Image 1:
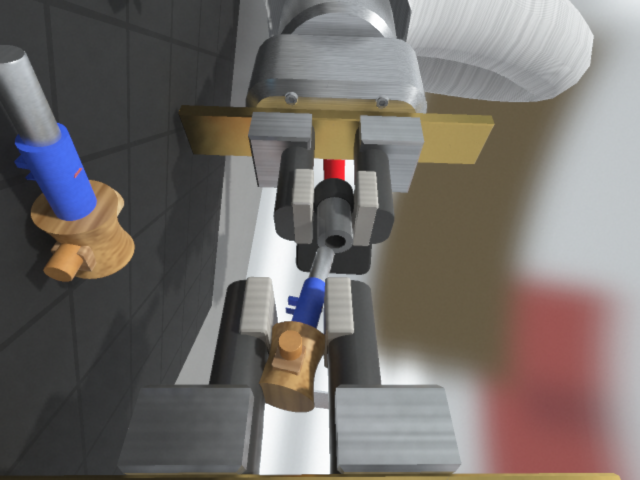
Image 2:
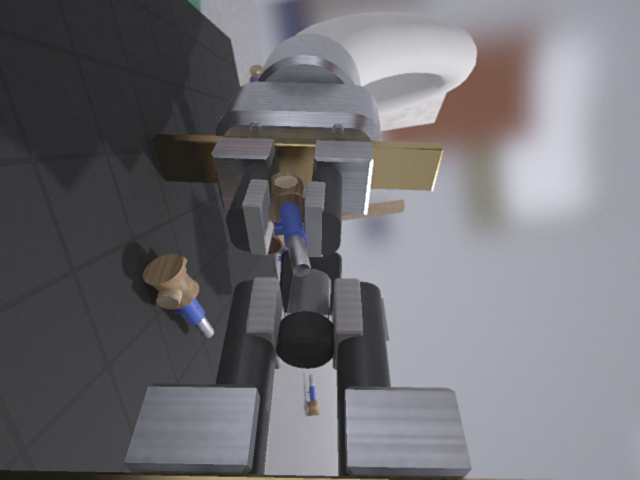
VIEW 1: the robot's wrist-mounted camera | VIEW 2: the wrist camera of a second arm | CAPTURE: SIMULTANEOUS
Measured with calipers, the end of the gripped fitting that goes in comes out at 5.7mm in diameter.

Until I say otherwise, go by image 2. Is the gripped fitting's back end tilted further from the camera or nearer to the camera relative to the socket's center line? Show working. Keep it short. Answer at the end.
Leading end at [301, 270]
30 mm back along its center line: [289, 212]
If it were straight, that would be at [309, 208]
The difference has a component of 4.9 px further from the camera
At about 2.16 px/mm, that's 4.9 / 2.16 = 2.3 mm
Its back end leans asin(2.3 / 30) = 4° that way, so its leading end points nearer to the camera
Final answer: Further
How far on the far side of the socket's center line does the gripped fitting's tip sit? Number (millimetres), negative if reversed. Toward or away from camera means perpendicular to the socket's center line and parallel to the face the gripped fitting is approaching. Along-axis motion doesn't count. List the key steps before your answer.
Leading end at [301, 270], socket at [311, 281]
Gap along the axis ≈ 3.4 mm
Pushed straight in, it lands at [300, 279]
Its miss has a component of 1.7 px nearer to the camera
Scale that way ≈ 2.21 px/mm
Offset = 1.7 / 2.21 = 0.8 mm
Final answer: -0.8
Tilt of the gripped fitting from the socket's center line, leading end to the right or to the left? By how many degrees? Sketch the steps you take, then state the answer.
Leading end at [301, 270]
30 mm back along its center line: [289, 212]
If it were straight, that would be at [309, 208]
The difference has a component of 19.0 px to the left
At about 2.77 px/mm, that's 19.0 / 2.77 = 6.9 mm
Its back end leans asin(6.9 / 30) = 13° that way, so its leading end points to the right
Final answer: 13 degrees right
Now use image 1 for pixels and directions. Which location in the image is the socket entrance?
[335, 242]
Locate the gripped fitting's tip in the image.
[325, 252]
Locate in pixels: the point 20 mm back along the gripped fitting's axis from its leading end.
[310, 304]
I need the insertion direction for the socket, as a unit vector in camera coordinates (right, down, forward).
[-0.01, -0.76, 0.65]
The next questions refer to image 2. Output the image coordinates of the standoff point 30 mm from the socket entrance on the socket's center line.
[317, 217]
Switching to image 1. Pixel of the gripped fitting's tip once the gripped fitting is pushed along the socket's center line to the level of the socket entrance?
[325, 244]
